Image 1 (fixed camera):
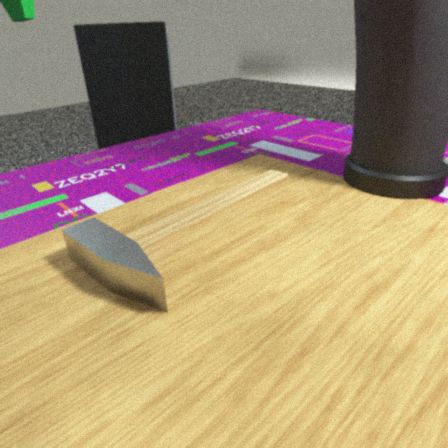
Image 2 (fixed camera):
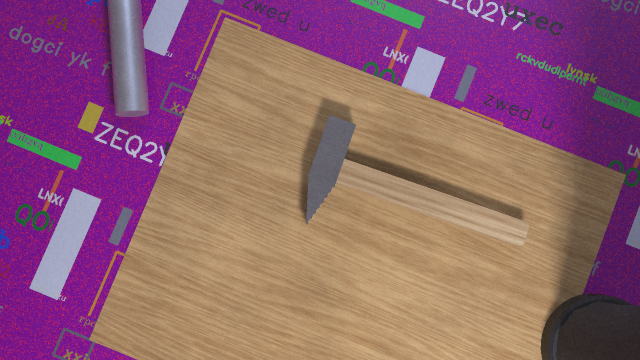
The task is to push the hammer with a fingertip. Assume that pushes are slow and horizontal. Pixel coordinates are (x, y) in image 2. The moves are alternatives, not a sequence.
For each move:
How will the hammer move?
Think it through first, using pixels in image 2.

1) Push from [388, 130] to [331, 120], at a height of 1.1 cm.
Center of mass: [338, 167]
Looking along the push, its line passes 3.8 cm right of the center of mass.
Pushing on the right turns it counterclockwise.
Answer: It slides, and turns counterclockwise by about 25° (seen from above).

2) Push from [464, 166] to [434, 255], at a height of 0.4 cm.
Center of mass: [338, 167]
Looking along the push, its line passes 10.0 cm left of the center of mass.
Pushing on the left turns it clockwise.
Answer: It slides, and turns clockwise by about 30° (seen from above).

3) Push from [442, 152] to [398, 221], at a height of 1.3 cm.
Center of mass: [338, 167]
Looking along the push, its line passes 6.6 cm left of the center of mass.
Pushing on the left turns it clockwise.
Answer: It slides, and turns clockwise by about 30° (seen from above).

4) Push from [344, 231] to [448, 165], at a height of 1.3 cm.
Center of mass: [338, 167]
Looking along the push, its line passes 4.8 cm right of the center of mass.
Pushing on the right turns it counterclockwise.
Answer: It slides, and turns counterclockwise by about 30° (seen from above).

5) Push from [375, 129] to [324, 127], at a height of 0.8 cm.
Center of mass: [338, 167]
Looking along the push, its line passes 3.4 cm right of the center of mass.
Pushing on the right turns it counterclockwise.
Answer: It slides, and turns counterclockwise by about 35° (seen from above).
